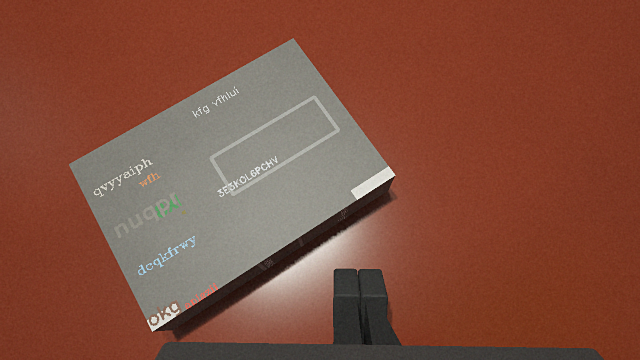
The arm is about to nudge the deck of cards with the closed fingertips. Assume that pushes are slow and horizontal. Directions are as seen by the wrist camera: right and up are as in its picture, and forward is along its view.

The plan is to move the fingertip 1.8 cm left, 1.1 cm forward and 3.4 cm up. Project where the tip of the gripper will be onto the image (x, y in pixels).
(309, 194)

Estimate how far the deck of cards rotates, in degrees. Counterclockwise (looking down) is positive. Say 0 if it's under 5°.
17
